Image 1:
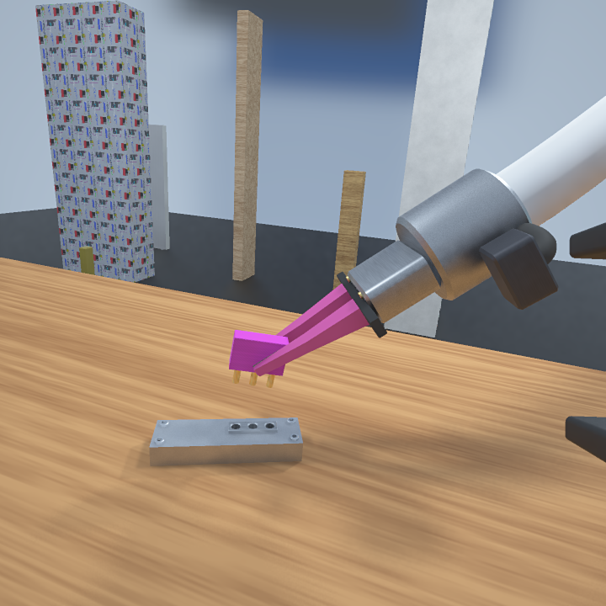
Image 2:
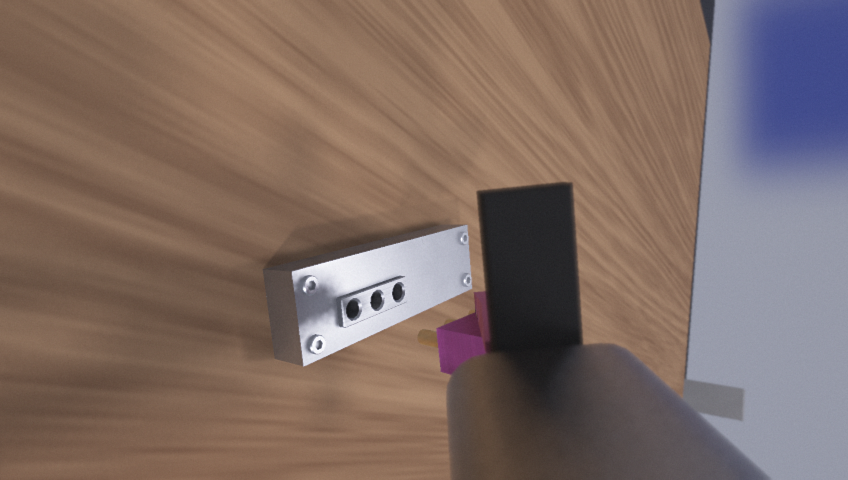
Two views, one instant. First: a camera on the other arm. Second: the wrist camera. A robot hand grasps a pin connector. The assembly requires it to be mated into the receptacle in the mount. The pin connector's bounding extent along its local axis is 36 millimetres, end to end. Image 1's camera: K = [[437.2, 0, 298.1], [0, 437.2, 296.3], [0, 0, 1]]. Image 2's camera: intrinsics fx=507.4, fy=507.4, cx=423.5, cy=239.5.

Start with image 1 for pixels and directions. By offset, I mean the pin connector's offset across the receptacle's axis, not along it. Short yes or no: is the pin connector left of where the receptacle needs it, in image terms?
Yes

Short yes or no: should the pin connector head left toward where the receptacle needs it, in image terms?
No

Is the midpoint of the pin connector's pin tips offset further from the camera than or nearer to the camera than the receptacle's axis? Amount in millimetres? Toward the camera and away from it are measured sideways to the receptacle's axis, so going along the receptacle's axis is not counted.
further, 6.1 mm

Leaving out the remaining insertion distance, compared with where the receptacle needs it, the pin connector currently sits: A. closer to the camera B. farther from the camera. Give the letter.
B

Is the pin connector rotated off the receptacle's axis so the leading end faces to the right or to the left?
left
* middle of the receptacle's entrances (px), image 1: x=252, y=425
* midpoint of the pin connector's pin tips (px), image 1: x=252, y=384
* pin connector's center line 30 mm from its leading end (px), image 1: x=260, y=345
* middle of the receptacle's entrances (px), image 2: x=377, y=300
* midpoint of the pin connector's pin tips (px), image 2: x=448, y=325
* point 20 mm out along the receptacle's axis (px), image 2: x=421, y=305
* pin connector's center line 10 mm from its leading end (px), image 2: x=472, y=330
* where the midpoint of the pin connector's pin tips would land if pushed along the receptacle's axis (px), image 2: x=381, y=316
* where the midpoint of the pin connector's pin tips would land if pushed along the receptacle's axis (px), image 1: x=251, y=420
